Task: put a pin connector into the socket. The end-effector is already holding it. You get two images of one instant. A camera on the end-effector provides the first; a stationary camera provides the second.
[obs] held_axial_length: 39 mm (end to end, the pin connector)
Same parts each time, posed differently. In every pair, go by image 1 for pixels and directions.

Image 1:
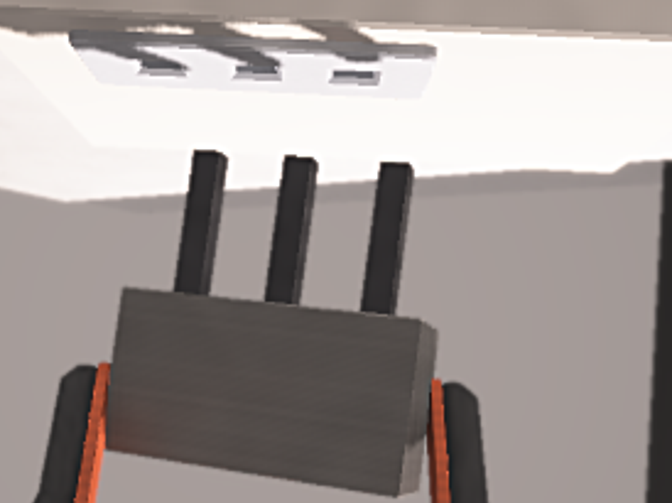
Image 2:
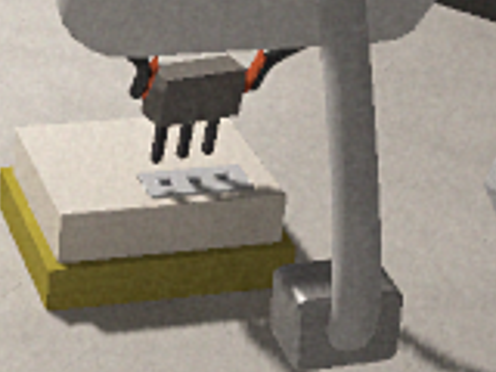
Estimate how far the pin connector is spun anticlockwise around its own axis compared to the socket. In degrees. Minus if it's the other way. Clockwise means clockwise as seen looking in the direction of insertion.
15
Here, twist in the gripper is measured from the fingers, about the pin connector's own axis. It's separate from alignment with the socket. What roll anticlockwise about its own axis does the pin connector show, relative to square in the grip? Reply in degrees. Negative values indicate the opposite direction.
18
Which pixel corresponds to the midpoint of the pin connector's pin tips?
(301, 158)
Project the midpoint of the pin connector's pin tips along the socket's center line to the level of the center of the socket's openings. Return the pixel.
(306, 78)
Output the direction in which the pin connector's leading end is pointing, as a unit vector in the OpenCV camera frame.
[0.14, -0.99, 0.05]

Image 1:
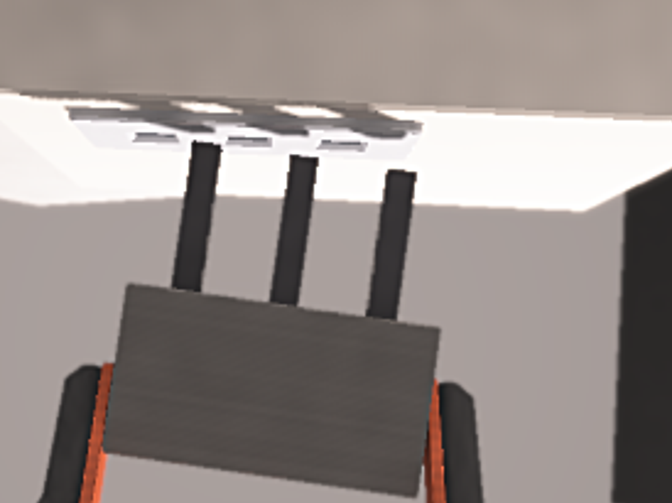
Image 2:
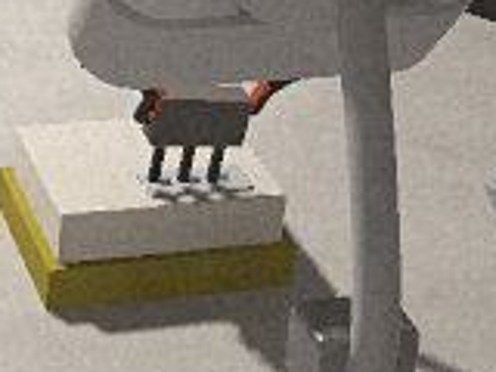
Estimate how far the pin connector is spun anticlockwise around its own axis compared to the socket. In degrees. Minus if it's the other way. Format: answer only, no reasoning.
-1
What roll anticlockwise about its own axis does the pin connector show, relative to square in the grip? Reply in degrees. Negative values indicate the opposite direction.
0
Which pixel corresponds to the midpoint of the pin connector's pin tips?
(304, 158)
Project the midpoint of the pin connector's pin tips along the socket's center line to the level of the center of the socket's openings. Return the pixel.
(305, 136)
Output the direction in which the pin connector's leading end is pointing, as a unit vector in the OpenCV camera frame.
[0.14, -0.99, 0.04]

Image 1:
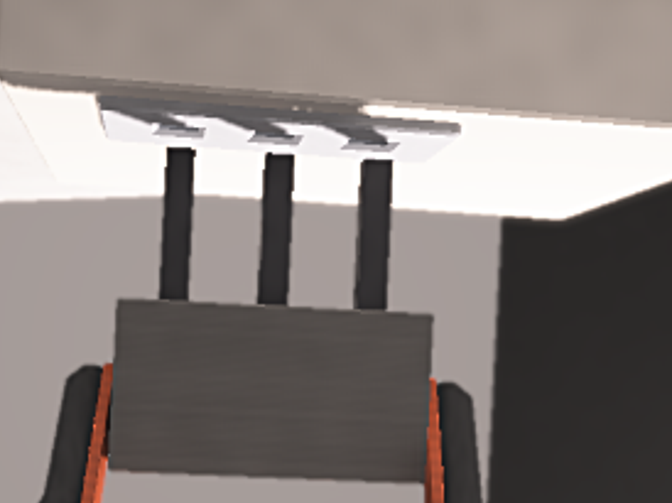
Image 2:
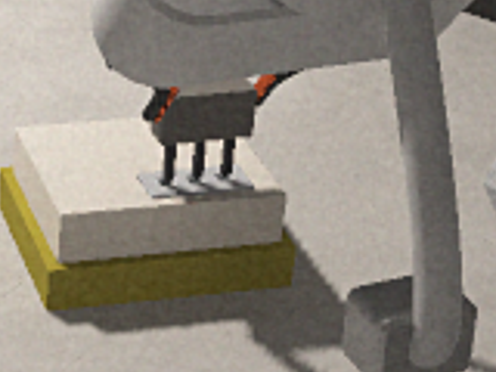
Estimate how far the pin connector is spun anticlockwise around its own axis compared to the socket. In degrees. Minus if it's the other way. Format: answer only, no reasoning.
1
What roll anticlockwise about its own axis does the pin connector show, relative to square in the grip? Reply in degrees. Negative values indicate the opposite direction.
-5
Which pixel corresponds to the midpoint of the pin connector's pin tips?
(279, 155)
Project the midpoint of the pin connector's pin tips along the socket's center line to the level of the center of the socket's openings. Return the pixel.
(280, 135)
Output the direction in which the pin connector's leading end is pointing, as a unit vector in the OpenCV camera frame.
[0.05, -1.00, 0.01]
